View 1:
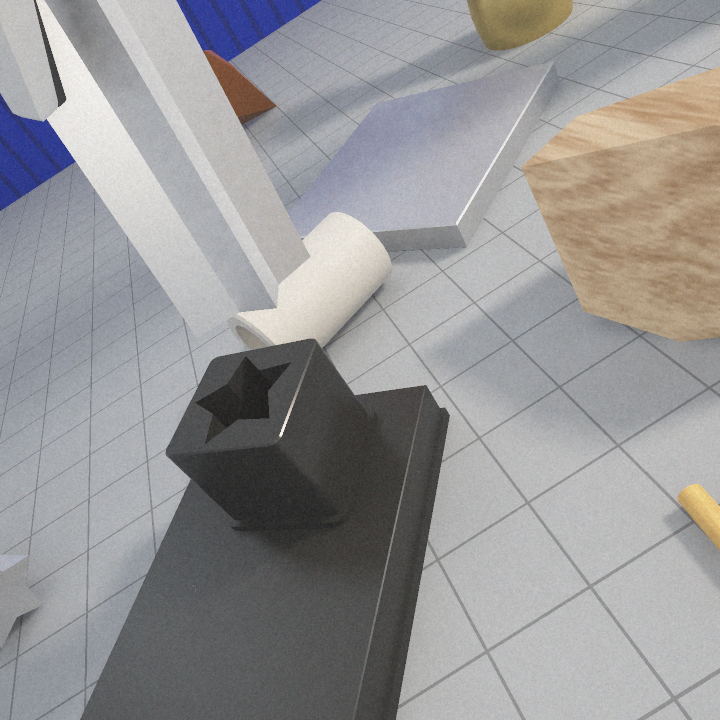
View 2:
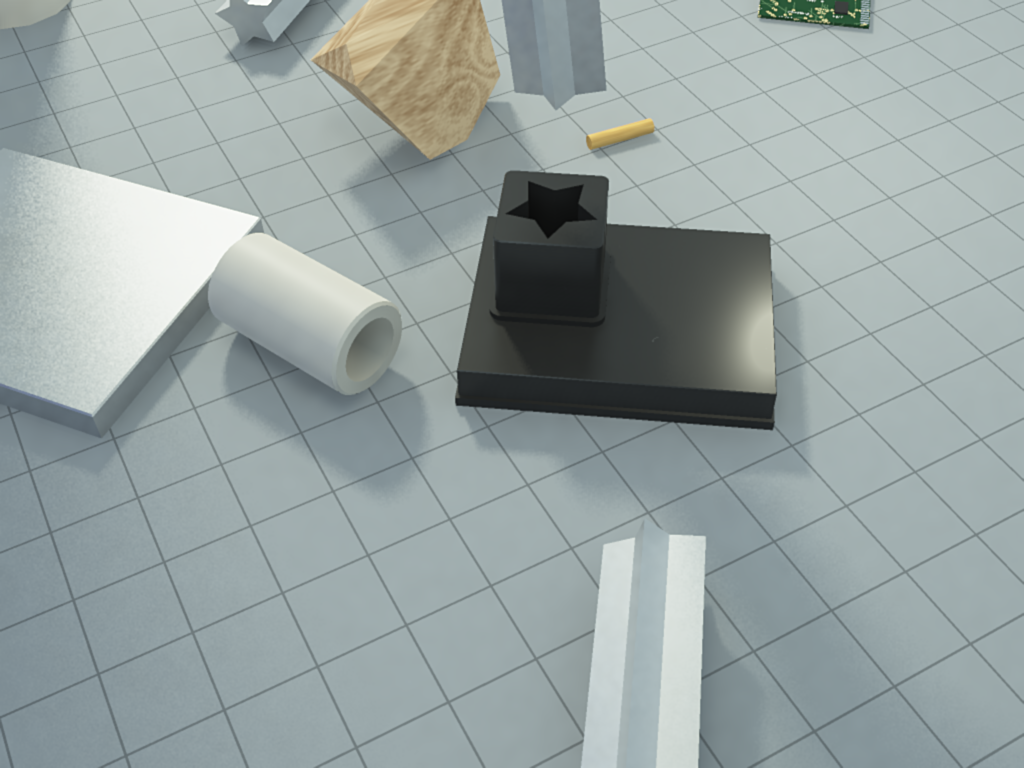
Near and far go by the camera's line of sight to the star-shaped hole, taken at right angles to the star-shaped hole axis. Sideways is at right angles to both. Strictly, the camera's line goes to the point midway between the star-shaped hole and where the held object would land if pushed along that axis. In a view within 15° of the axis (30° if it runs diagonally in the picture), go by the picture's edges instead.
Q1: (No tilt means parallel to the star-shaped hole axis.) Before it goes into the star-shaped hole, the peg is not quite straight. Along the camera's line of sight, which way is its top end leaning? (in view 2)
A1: Away from the camera
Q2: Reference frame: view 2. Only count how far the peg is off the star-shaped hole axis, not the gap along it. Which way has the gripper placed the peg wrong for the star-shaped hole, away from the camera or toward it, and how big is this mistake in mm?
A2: Away from the camera, 23.1 mm.
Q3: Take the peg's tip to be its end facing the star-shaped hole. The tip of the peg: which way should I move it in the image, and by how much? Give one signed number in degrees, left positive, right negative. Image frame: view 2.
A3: 6°
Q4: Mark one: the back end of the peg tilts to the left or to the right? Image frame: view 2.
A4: left
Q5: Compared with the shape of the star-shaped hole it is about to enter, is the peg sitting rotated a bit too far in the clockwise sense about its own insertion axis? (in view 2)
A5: Yes
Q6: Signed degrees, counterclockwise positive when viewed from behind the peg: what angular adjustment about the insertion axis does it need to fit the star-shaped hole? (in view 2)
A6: +2
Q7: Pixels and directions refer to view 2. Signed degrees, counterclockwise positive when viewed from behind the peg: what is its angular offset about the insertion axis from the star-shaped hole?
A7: -2
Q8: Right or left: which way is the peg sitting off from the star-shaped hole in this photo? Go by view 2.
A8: right
